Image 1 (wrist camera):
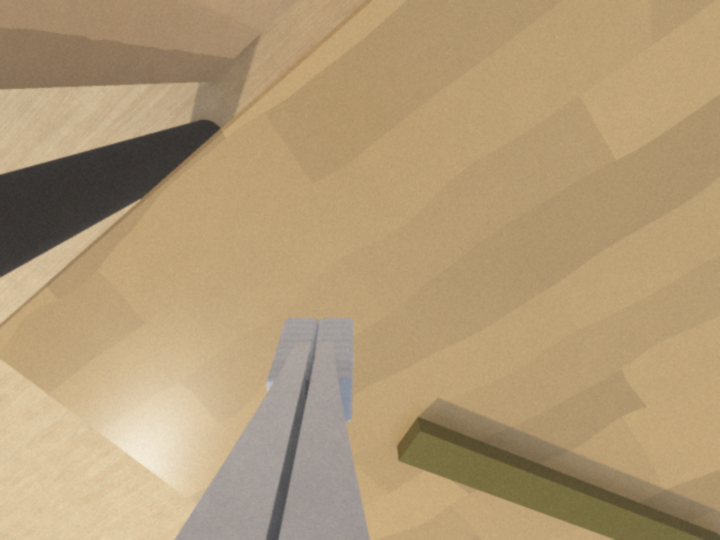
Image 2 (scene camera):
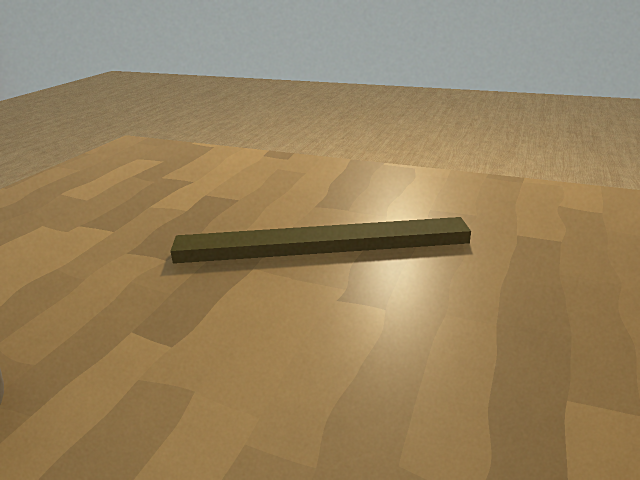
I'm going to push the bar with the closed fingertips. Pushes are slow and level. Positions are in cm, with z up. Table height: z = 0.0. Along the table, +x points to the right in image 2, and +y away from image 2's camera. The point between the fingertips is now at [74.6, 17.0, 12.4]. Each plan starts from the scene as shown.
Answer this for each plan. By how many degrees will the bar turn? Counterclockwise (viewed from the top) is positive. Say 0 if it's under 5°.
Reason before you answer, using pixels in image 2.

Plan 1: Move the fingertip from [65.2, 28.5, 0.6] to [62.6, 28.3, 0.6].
Center of mass: [322, 239]
Path: [488, 228] to [461, 230]
The line of the push goes through the center of mass.
That leaves almost no lever to turn it.
Answer: 0

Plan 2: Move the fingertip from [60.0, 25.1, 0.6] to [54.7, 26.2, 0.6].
Center of mass: [322, 239]
Path: [439, 248] to [378, 243]
The line of the push goes through the center of mass.
That leaves almost no lever to turn it.
Answer: 0
